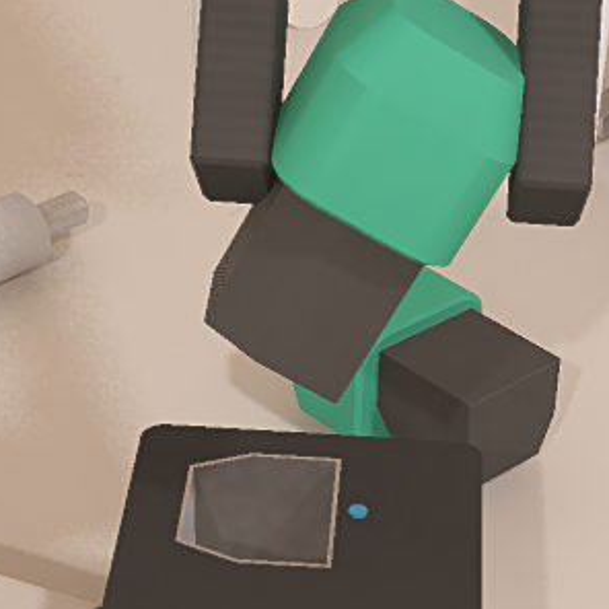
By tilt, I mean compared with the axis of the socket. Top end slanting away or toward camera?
away
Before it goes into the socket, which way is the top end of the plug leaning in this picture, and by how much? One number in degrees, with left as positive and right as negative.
-28°
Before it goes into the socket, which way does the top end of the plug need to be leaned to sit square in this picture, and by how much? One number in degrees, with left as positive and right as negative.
28°
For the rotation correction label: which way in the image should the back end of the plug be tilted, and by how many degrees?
Left, 28°
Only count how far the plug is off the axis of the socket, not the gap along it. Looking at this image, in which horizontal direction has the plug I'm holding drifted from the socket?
To the right.
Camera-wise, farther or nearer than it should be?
Nearer
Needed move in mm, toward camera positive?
-0.9 mm
